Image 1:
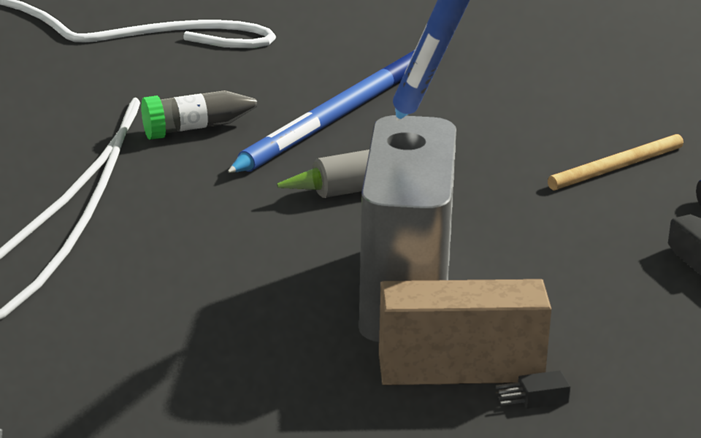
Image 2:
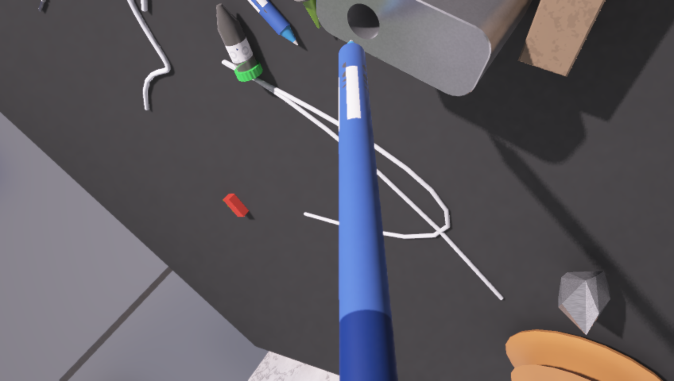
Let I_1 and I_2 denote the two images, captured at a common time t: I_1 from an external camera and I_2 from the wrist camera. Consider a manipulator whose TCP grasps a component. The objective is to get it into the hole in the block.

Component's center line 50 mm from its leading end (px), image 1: (437, 33)
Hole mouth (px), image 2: (363, 21)
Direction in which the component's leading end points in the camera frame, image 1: [-0.21, 0.46, 0.86]

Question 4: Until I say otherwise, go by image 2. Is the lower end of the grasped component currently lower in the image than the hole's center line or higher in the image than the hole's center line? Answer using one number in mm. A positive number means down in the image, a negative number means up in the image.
2

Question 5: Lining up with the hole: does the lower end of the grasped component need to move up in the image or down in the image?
Up
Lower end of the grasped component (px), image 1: (397, 119)
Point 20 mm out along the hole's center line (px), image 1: (408, 85)
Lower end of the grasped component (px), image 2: (351, 41)
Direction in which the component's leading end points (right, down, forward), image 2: [0.00, -0.67, 0.74]
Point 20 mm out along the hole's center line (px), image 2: (331, 52)
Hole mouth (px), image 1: (406, 141)

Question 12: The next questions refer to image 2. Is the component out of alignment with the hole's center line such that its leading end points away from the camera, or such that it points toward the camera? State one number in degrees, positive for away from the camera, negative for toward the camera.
29.3

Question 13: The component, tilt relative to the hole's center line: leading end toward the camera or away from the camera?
Away
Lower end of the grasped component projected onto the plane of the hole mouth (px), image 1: (397, 141)
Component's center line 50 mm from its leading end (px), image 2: (355, 125)

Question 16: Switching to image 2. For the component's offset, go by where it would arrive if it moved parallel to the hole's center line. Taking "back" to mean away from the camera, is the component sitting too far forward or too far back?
too far back

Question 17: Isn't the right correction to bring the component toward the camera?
Yes
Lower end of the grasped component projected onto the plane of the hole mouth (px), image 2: (362, 29)
